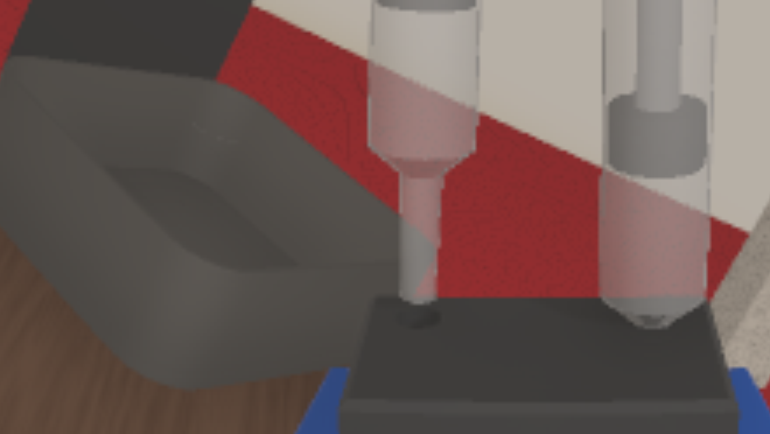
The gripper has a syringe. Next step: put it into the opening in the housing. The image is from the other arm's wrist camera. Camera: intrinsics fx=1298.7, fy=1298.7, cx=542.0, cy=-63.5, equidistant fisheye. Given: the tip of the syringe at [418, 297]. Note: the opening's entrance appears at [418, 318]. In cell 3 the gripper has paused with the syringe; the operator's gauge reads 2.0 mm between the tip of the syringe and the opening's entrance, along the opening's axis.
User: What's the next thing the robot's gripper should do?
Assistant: Swing the syringe's rear end 3° to the left and 3° toward the viewer, pivoting on its tip. Shift the syringe 0.11 cm toward the viewer. Then guide it straight in.
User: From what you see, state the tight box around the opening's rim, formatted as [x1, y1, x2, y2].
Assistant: [395, 307, 442, 328]
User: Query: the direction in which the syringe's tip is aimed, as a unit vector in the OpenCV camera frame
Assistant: [-0.04, 0.99, 0.10]
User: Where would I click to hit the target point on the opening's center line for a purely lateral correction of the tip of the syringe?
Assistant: [418, 301]
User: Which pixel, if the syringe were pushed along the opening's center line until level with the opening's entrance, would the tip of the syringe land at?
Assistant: [418, 313]
